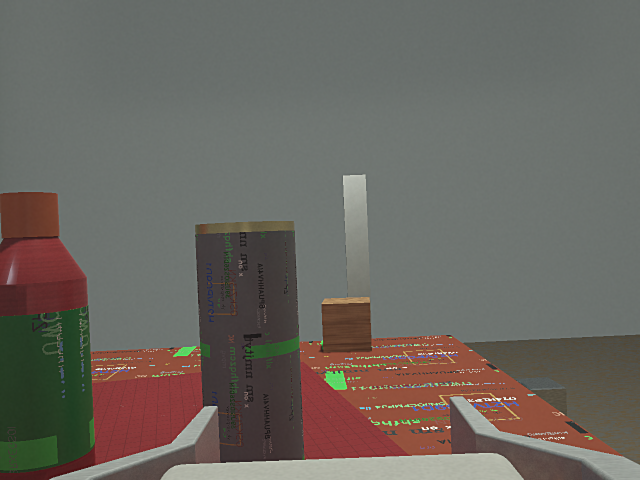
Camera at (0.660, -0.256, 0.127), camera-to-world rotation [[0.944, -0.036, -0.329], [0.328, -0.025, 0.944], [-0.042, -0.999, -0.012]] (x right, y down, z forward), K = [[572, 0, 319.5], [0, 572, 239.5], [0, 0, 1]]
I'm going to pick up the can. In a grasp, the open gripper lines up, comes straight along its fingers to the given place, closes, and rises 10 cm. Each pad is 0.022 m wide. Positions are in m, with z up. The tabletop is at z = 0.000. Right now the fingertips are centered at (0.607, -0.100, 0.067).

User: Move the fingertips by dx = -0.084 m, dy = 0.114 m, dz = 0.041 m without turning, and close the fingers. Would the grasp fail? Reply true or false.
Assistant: false

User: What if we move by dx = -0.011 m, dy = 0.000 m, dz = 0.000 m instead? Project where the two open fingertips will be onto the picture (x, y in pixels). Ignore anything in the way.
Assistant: (186, 440) and (413, 432)

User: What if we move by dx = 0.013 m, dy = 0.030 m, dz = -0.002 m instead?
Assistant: (298, 419) and (500, 412)

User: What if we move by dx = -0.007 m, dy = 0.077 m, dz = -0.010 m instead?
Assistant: (297, 399) and (456, 393)
